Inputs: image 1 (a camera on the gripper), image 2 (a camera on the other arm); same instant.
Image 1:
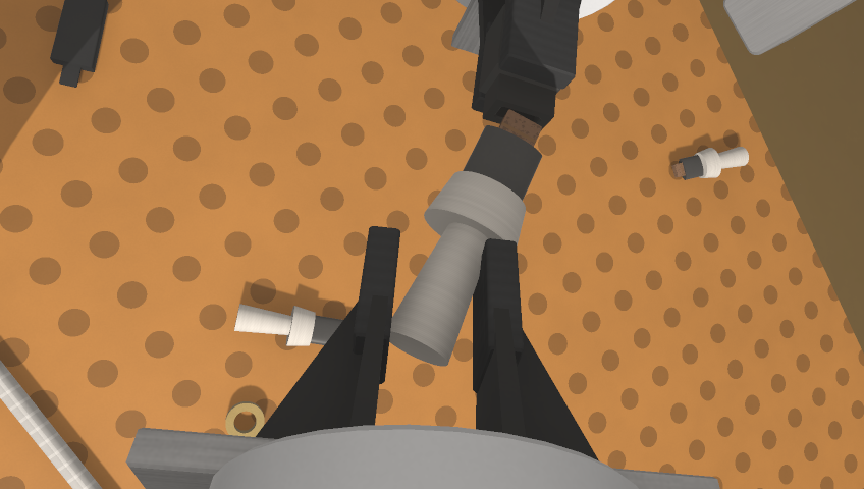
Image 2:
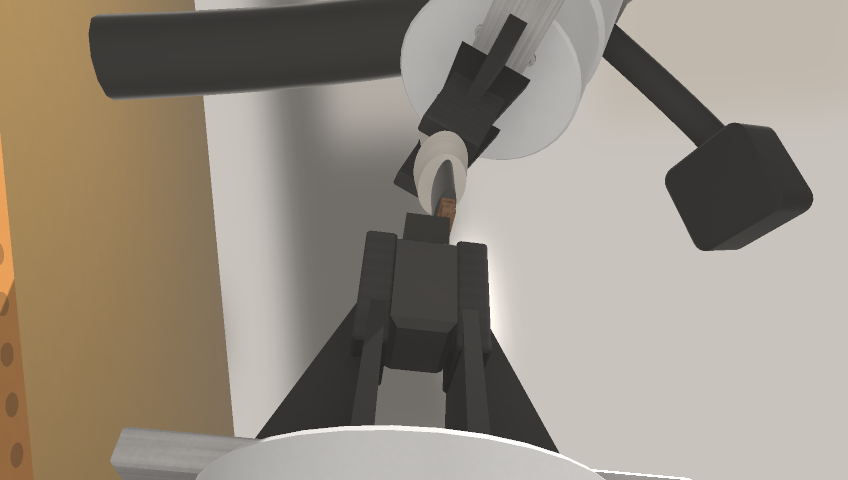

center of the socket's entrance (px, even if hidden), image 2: (423, 238)
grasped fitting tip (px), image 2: (444, 229)
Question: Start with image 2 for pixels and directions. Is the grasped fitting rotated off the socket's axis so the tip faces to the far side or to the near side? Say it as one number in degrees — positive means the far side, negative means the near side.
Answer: -17
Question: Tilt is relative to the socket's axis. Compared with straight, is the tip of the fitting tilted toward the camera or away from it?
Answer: The tip is tilted 17° toward the camera.
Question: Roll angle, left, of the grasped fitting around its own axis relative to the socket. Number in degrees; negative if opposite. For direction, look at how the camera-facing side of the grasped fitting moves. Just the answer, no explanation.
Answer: -4
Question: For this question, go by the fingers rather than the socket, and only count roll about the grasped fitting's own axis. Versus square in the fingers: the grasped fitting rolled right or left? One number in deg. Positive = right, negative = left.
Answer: -9
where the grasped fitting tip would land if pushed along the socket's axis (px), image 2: (444, 242)
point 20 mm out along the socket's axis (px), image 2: (426, 179)
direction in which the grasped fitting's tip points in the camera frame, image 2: [0.00, 0.52, -0.85]
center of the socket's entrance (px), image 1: (517, 117)
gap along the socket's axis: 4 mm
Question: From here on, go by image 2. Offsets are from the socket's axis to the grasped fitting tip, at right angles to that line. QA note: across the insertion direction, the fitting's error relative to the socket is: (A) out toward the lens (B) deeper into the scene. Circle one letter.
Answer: B
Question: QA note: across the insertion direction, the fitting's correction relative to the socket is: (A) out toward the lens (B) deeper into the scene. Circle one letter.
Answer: A
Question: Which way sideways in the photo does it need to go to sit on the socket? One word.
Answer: left
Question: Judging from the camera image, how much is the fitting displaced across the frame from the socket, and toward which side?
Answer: 5 mm toward the right
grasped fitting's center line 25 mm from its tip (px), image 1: (486, 200)
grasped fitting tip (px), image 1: (523, 121)
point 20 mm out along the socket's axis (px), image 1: (510, 186)
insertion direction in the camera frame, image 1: [0.14, -0.92, 0.36]
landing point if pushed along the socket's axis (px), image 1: (524, 107)
